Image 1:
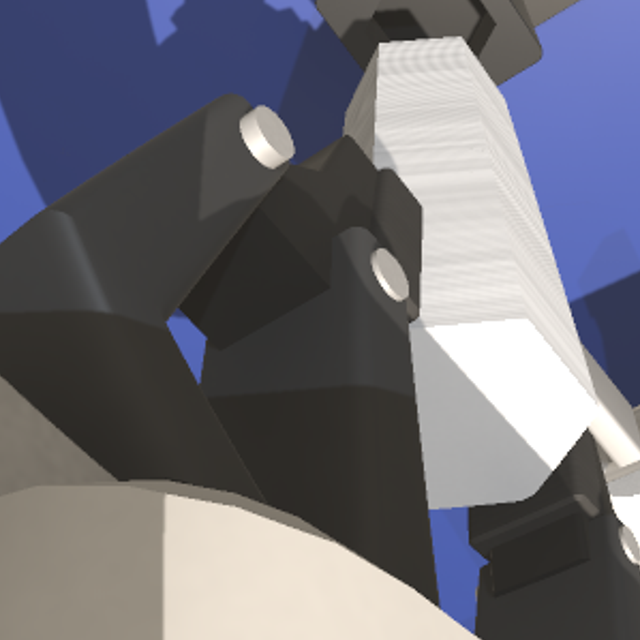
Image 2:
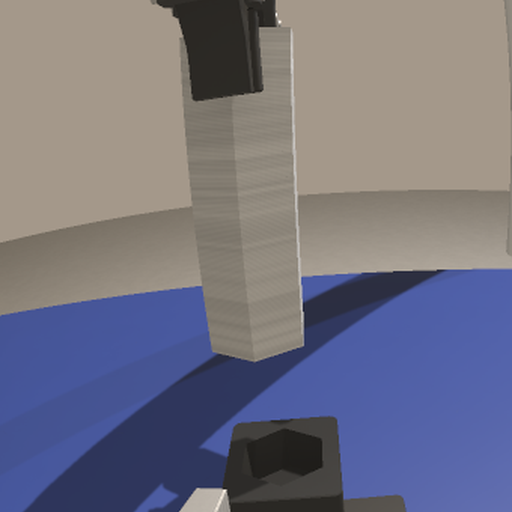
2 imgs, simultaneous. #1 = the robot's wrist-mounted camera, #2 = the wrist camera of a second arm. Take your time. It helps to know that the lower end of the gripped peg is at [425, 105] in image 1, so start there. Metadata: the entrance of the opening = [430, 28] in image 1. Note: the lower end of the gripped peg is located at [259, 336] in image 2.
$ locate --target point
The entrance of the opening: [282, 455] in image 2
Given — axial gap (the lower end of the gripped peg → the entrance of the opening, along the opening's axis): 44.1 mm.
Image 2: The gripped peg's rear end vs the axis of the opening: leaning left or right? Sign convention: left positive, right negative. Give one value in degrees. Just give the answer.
-2
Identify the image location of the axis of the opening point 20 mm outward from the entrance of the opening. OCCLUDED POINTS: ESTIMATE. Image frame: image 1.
[431, 57]
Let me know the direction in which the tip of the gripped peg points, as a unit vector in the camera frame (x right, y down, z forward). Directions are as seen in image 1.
[-0.09, -0.47, 0.88]
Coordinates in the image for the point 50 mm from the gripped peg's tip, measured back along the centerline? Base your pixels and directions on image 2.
[244, 163]
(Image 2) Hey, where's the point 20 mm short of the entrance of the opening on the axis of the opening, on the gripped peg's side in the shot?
[274, 405]
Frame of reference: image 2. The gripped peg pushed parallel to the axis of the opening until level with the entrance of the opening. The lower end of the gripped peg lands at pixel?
[278, 455]
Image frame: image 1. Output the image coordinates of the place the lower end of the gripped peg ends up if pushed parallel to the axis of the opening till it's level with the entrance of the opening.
[424, 31]
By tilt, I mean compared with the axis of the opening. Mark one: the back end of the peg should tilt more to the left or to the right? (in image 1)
left
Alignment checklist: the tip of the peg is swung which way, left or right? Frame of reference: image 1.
left
